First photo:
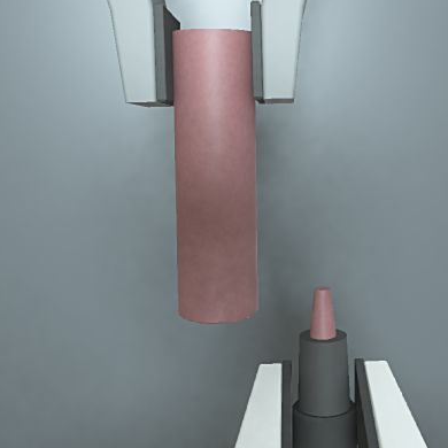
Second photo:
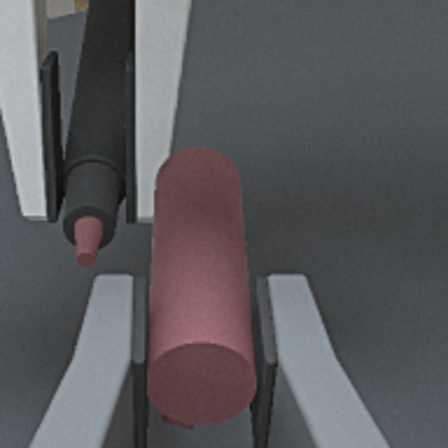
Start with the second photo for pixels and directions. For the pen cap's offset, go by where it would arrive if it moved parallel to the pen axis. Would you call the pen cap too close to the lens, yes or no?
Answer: Yes
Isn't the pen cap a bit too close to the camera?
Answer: Yes
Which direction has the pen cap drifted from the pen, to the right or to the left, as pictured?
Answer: It has drifted to the right.
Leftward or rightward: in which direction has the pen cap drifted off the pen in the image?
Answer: Rightward
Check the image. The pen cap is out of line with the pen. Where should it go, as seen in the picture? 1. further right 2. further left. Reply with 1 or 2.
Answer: 2
